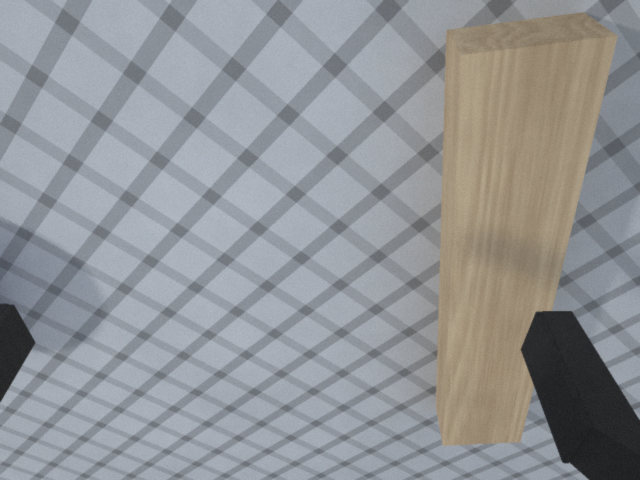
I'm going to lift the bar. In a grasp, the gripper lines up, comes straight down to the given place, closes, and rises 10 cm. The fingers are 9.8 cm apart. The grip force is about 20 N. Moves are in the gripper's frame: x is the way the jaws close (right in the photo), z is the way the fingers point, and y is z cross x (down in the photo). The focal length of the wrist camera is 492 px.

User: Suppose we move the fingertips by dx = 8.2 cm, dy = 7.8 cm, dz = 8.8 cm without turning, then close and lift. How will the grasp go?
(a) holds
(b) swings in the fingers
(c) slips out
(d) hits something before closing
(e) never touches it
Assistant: a

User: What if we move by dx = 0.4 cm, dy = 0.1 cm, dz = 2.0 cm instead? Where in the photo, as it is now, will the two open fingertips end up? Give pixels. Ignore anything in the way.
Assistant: (89, 258) and (518, 263)

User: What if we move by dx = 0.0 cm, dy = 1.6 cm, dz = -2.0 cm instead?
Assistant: (5, 464) and (538, 474)

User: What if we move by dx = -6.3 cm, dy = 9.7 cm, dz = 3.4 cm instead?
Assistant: (0, 423) and (260, 427)

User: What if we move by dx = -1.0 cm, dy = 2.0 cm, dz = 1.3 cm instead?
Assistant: (39, 338) and (445, 344)

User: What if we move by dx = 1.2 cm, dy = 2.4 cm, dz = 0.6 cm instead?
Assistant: (126, 372) and (543, 378)

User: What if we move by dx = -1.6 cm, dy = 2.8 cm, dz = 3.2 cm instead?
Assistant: (61, 301) and (409, 306)

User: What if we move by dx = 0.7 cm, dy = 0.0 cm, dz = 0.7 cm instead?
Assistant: (77, 299) and (554, 305)

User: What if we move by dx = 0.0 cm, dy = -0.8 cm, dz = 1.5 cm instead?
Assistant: (45, 245) and (515, 251)
